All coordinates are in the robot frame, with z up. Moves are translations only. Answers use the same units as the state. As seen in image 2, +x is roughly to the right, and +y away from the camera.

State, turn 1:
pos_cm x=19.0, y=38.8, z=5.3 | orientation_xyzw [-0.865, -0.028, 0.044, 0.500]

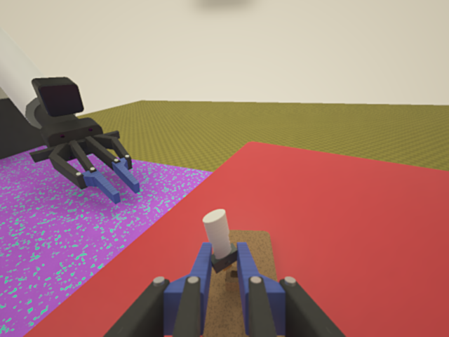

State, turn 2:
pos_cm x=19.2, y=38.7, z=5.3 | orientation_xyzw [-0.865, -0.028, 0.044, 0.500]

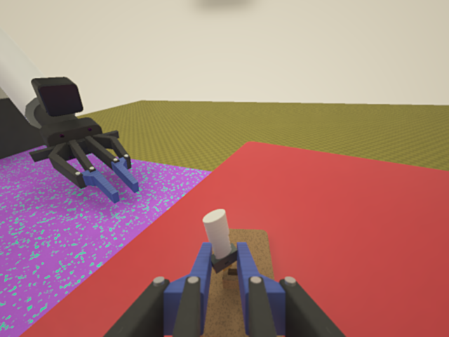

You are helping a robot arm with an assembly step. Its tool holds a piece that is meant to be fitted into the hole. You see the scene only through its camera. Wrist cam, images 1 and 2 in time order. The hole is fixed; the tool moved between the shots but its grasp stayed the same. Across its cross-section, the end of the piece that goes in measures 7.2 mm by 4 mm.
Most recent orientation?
[-0.865, -0.028, 0.044, 0.500]

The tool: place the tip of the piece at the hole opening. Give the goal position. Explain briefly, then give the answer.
Now at x=19.2, y=38.7, z=5.3
Move by x=0.5, y=0.0, z=-0.5
x: 19.2 + 0.5 = 19.7
y: 38.7 + 0.0 = 38.7
z: 5.3 - 0.5 = 4.8
Final answer: x=19.7, y=38.7, z=4.8

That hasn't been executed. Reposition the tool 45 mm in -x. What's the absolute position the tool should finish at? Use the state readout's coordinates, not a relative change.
x=14.7, y=38.7, z=5.3
